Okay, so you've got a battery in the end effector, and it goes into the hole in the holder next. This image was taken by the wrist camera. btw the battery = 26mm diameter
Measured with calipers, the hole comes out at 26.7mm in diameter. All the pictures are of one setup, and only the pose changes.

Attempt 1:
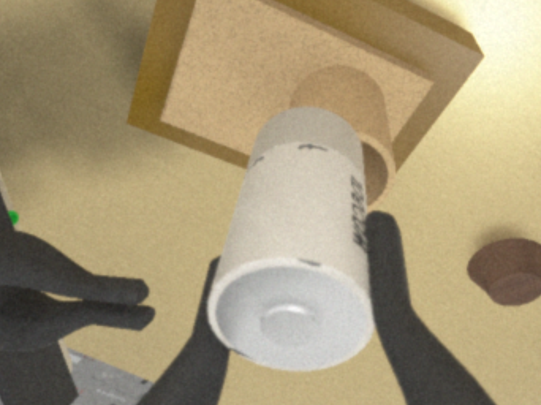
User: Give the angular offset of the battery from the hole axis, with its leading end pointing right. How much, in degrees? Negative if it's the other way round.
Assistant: +1
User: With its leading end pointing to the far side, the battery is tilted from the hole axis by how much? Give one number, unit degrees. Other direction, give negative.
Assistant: +5
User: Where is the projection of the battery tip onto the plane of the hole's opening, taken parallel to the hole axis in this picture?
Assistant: (308, 136)
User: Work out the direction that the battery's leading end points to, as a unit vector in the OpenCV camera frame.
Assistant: [0.08, -0.59, 0.81]
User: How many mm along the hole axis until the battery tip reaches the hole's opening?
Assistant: 8.6 mm

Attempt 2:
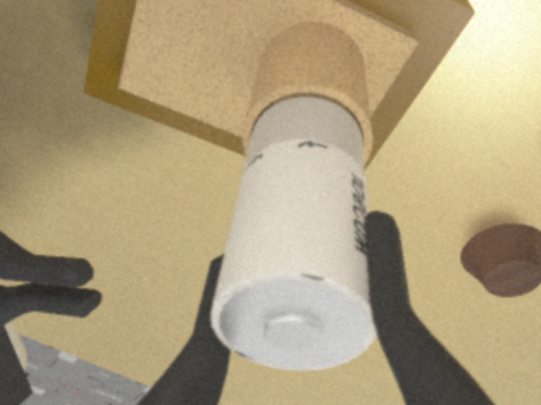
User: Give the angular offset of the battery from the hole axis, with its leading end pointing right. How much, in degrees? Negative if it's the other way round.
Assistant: 0
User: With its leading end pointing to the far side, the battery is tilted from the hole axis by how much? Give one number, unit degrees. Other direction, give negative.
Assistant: 0
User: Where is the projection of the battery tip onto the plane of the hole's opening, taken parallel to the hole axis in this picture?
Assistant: (306, 143)
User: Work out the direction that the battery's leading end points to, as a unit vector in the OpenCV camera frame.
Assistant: [0.07, -0.66, 0.75]
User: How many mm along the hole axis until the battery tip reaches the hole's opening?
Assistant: 1.1 mm

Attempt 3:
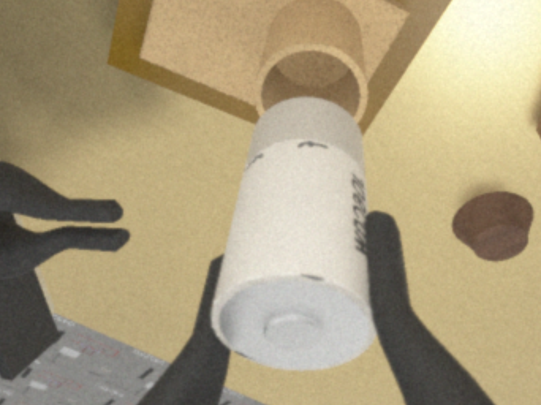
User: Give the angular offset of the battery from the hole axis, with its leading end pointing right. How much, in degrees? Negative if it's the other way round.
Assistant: 0
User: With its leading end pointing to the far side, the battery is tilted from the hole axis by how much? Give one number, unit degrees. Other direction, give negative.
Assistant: 0
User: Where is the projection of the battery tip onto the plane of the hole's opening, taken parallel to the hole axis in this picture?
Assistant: (310, 97)
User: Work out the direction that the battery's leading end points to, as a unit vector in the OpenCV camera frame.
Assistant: [0.07, -0.66, 0.75]
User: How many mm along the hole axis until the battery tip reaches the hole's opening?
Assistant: 22.7 mm

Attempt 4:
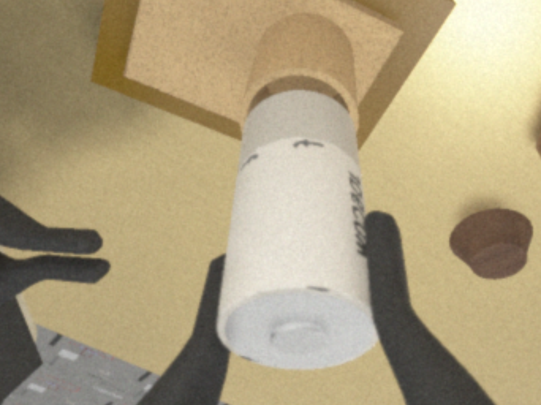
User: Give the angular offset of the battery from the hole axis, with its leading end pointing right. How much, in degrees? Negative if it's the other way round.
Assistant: -3
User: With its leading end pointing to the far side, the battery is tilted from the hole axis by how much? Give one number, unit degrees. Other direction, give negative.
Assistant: -4
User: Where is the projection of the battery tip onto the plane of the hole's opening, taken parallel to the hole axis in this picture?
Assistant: (301, 108)
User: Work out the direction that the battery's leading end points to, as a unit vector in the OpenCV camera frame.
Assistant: [0.02, -0.72, 0.70]
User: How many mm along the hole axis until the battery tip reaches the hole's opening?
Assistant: 13.0 mm

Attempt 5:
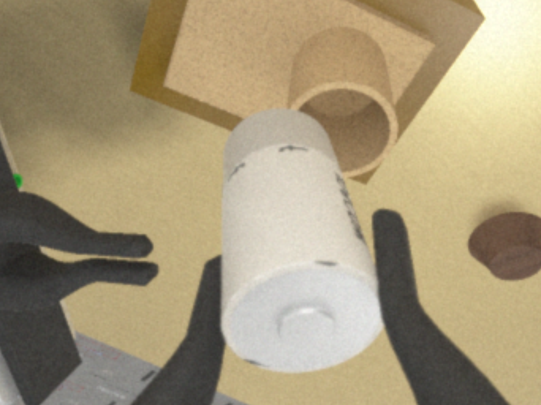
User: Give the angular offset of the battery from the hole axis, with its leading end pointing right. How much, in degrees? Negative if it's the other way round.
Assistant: -10
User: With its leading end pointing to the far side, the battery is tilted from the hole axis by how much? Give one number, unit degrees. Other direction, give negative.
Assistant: +5
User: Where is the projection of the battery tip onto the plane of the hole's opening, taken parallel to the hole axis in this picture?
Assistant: (283, 117)
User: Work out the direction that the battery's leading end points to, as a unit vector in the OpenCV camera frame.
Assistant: [-0.11, -0.59, 0.80]
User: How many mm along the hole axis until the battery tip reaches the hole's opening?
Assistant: 17.9 mm

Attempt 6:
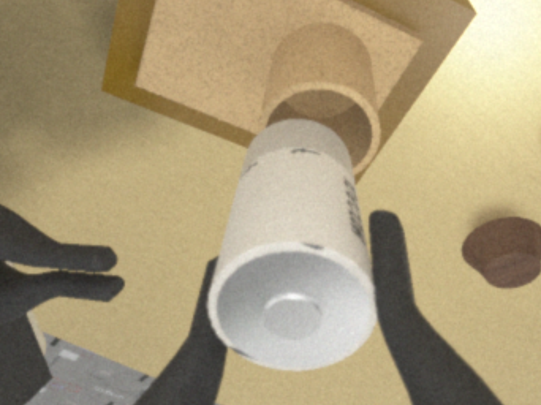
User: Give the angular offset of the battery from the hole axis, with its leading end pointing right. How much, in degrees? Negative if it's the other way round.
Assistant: -2
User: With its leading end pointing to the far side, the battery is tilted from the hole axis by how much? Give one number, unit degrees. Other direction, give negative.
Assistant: +12
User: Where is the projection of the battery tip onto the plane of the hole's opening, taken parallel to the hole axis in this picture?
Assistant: (299, 148)
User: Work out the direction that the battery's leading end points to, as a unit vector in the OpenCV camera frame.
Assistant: [0.03, -0.50, 0.87]
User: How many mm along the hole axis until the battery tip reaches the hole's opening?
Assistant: 8.7 mm

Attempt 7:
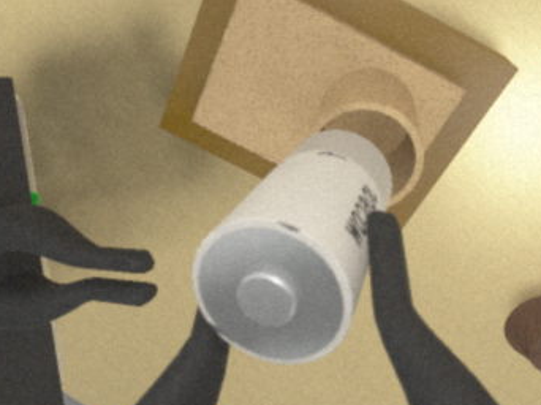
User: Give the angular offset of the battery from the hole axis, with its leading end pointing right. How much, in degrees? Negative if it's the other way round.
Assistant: +8
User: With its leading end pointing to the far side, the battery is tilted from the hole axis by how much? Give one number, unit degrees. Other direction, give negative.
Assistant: +4
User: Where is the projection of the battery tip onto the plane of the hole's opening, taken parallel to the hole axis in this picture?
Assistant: (341, 164)
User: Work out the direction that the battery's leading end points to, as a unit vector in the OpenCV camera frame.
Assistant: [0.30, -0.38, 0.87]
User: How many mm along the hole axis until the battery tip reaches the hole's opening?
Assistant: 10.5 mm

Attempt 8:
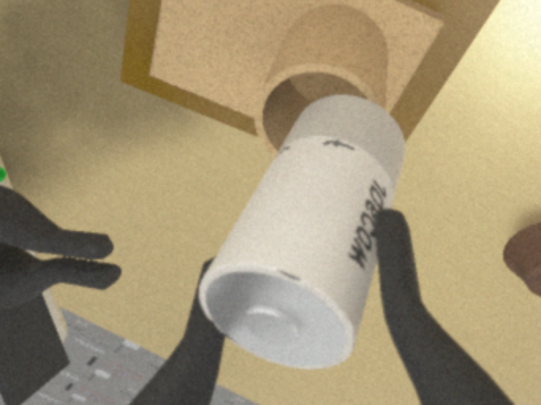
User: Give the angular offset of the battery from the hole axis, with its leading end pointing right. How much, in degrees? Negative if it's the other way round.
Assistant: +8
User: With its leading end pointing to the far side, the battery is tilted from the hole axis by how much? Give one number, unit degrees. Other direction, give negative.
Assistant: -2
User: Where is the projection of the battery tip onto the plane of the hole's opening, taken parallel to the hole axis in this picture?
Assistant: (349, 135)
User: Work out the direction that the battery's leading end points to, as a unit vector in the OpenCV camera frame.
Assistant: [0.32, -0.64, 0.70]
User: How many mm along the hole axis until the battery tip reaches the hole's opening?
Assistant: 3.8 mm
